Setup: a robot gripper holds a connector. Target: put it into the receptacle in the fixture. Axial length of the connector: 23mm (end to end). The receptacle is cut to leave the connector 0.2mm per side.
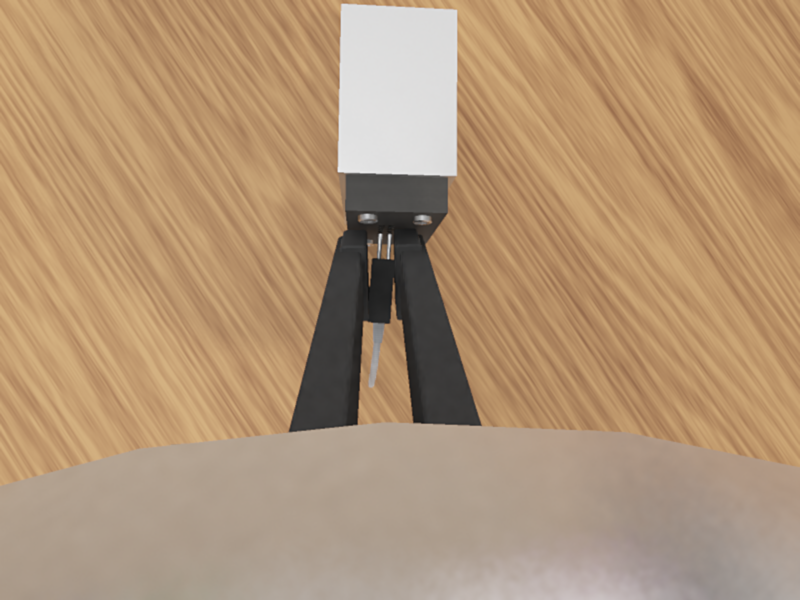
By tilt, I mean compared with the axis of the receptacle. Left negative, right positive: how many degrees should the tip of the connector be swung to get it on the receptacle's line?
-3°

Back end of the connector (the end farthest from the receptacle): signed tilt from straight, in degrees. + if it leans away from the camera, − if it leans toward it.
6°

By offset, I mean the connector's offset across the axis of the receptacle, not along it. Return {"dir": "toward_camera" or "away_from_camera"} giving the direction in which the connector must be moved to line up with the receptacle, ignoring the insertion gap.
{"dir": "away_from_camera"}

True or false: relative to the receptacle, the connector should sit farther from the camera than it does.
True

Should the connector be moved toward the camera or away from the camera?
away from the camera
